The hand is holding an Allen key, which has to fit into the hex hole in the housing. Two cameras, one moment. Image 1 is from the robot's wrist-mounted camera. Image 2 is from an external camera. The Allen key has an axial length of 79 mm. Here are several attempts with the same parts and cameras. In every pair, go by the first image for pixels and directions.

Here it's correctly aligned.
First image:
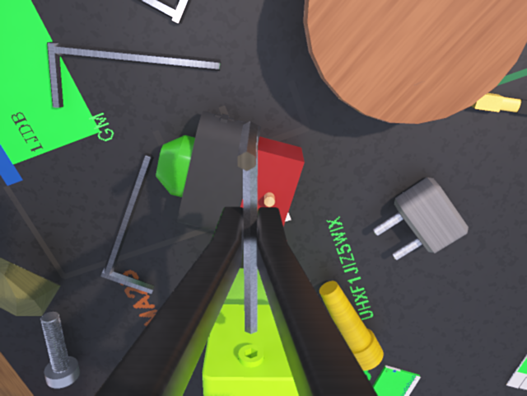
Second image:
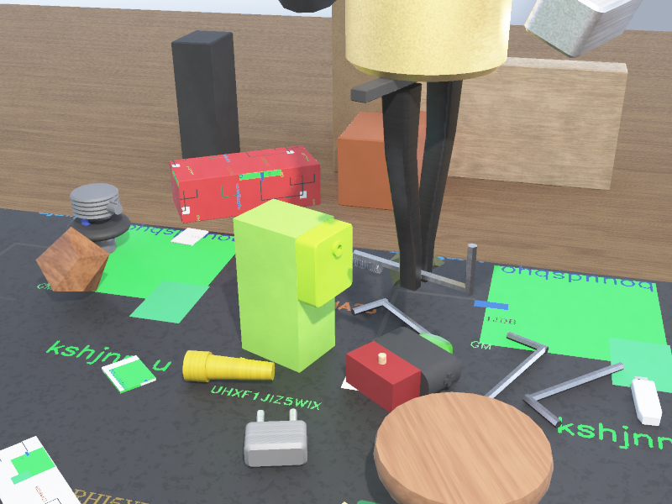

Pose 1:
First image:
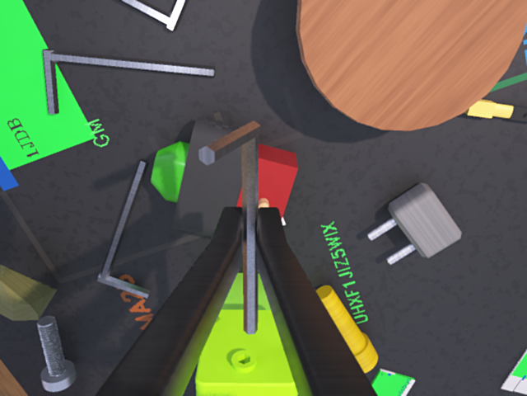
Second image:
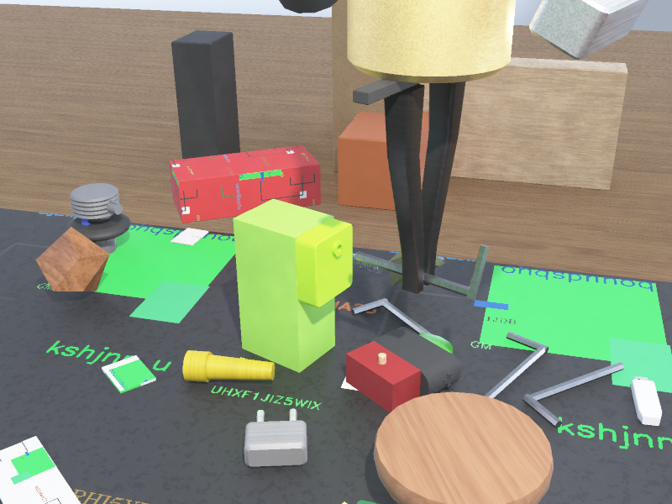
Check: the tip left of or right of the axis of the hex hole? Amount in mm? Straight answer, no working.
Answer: right, 2.6 mm
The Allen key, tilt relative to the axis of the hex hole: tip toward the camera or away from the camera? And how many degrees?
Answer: toward, 1 degree
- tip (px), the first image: (250, 330)
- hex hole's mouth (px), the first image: (244, 358)
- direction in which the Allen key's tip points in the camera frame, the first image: [-0.01, 0.92, 0.39]
